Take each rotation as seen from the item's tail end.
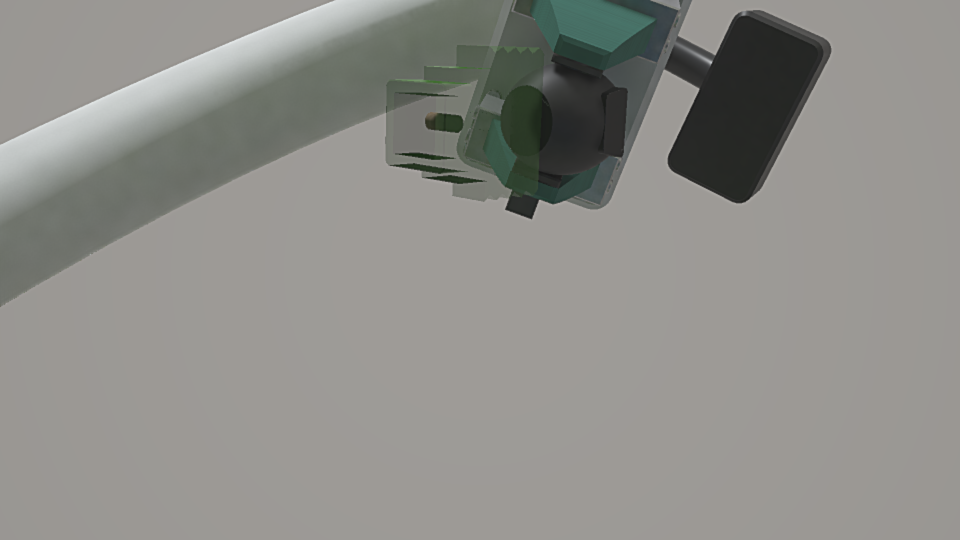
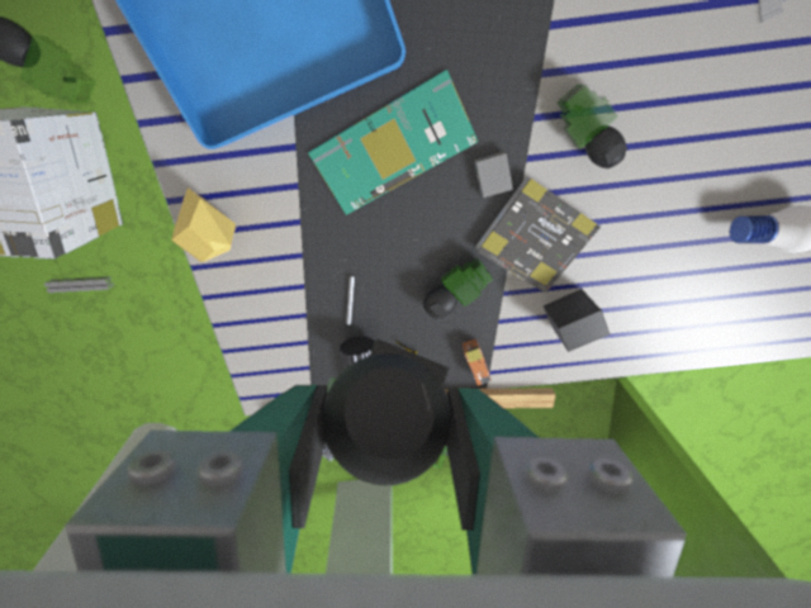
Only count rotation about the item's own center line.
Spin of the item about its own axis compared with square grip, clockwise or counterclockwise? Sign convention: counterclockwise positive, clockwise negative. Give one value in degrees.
-20.6

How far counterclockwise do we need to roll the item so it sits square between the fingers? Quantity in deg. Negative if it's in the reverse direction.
20.6
